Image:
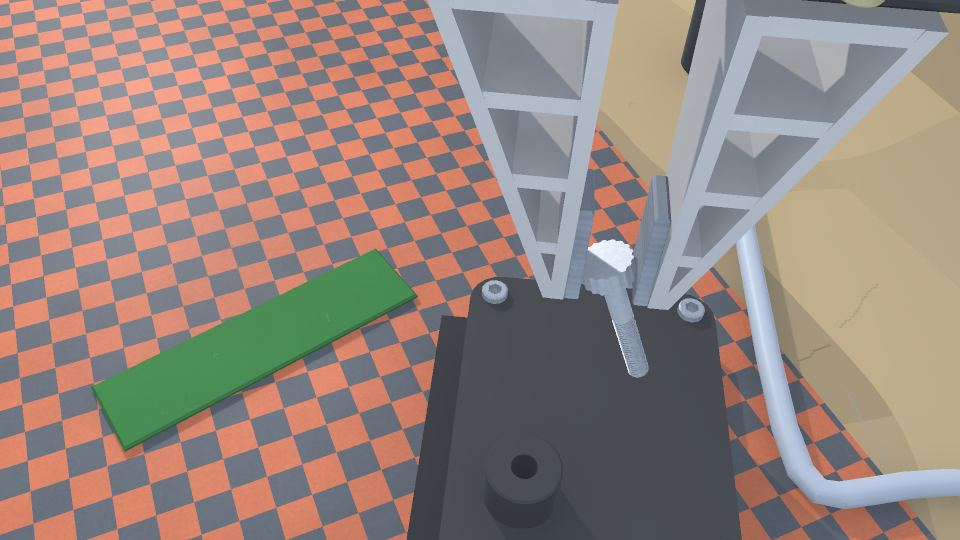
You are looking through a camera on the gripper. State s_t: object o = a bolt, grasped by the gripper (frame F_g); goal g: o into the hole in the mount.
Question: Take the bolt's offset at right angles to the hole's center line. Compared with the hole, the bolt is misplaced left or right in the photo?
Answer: Right

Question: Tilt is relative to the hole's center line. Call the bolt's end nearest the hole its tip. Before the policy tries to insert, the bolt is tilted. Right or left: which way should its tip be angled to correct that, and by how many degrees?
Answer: Left, 21 degrees

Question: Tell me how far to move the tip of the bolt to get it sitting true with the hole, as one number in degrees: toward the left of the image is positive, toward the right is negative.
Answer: 21°

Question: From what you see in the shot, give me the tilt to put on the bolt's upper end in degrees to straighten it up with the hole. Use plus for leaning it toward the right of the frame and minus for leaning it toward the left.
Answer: 21°

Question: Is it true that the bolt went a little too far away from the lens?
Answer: Yes

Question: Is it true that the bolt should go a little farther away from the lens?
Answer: No

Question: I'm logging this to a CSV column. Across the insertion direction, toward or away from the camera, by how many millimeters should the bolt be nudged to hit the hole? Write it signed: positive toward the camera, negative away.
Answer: 22.2
